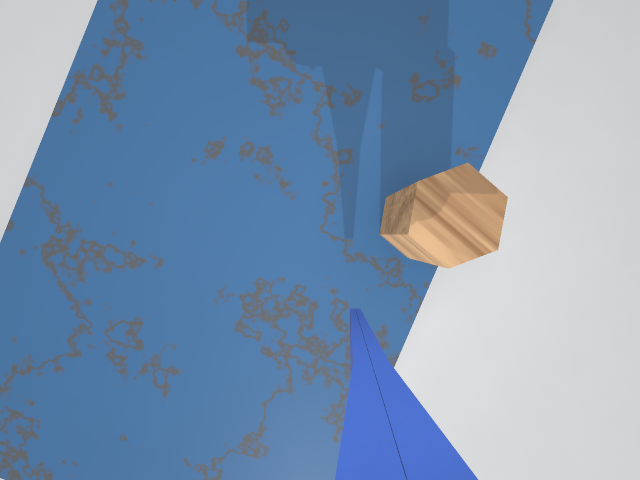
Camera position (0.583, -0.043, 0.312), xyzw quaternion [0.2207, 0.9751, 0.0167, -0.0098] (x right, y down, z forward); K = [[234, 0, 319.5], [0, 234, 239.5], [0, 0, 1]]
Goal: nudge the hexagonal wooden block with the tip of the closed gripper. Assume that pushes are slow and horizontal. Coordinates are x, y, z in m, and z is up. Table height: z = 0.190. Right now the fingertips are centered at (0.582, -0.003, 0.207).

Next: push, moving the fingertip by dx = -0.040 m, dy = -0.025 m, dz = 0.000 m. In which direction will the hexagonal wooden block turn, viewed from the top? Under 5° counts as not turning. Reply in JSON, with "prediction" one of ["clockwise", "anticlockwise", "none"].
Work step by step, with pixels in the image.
The push goes from (354, 311) to (411, 224).
In the image, it goes mostly up.
The center of mass is at (432, 219).
The push's line passes left of the center of mass.
Pushing up, left of the center of mass, turns it clockwise.
Answer: {"prediction": "clockwise"}
